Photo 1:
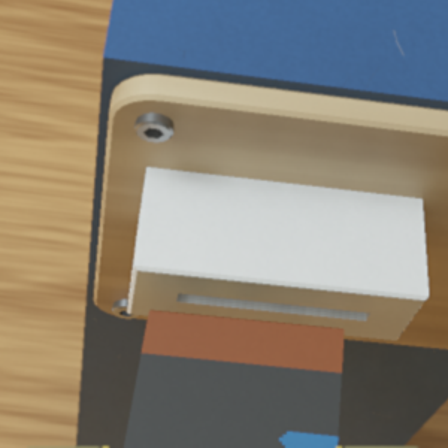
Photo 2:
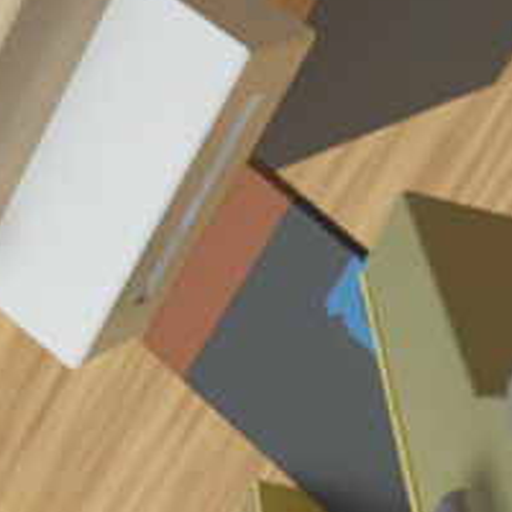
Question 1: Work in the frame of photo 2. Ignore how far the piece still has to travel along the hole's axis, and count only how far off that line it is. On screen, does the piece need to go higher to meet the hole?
Yes
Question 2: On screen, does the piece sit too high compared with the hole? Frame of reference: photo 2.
No
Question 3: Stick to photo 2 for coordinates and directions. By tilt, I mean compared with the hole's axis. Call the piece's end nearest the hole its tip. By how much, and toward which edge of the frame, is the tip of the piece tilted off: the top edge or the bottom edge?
4° toward the top edge
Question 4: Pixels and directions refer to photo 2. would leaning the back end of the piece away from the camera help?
no
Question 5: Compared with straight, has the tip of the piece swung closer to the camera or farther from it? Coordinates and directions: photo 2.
closer
